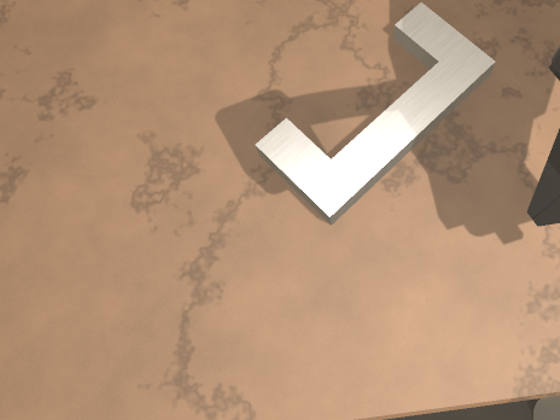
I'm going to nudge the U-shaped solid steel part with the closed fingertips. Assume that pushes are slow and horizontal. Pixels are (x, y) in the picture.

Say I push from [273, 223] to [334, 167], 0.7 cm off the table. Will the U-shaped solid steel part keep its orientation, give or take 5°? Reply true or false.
true
